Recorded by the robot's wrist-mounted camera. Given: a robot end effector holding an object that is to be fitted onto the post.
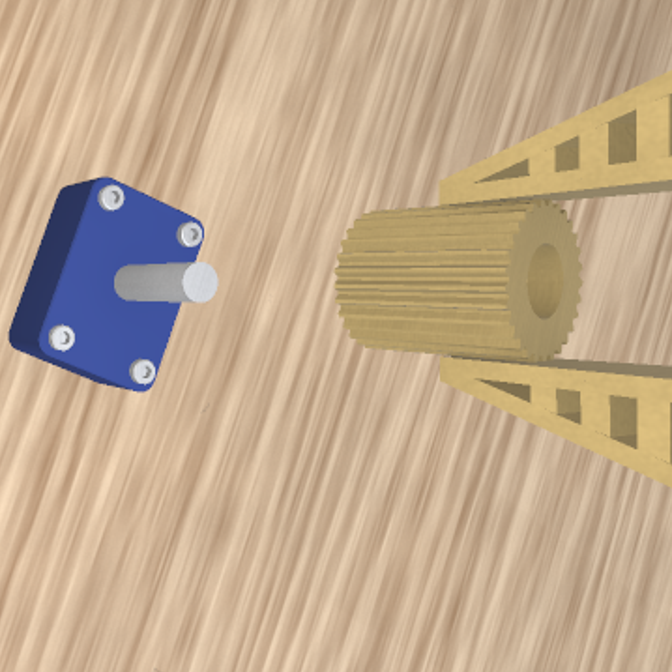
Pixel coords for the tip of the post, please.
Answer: [200, 282]
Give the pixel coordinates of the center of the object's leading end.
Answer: [374, 279]
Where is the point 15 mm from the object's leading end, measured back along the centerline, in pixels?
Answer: [491, 280]
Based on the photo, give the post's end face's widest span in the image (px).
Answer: 41
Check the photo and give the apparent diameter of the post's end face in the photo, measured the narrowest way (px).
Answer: 35
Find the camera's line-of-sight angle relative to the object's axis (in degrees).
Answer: 64
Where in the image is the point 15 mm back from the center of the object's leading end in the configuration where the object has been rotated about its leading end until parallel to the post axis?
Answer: [477, 278]
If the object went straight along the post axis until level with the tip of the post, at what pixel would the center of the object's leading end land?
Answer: [184, 281]
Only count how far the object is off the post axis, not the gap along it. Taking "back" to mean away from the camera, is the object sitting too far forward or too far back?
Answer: too far forward
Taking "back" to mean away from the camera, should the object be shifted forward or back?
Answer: back
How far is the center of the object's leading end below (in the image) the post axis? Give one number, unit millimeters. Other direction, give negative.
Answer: 0
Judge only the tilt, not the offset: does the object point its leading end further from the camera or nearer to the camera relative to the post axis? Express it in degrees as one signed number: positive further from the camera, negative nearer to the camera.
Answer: -13
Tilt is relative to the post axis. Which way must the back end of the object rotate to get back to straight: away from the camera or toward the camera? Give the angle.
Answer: Toward the camera, 13°
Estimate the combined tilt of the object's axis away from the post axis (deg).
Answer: 13
